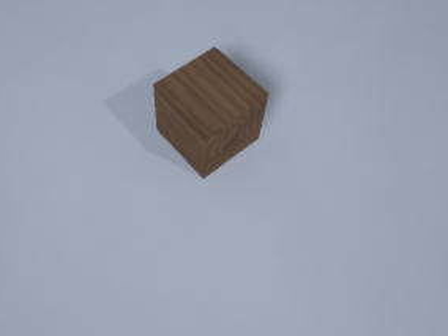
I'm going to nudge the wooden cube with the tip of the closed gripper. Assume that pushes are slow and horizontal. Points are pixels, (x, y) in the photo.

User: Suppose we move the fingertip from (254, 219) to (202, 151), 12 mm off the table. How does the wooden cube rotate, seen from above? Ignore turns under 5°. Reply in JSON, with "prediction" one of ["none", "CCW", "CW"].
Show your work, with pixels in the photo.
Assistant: In the photo, it goes mostly up.
The center of mass is at (209, 112).
The push's line passes left of the center of mass.
Pushing up, left of the center of mass, turns it clockwise.
Answer: {"prediction": "CW"}
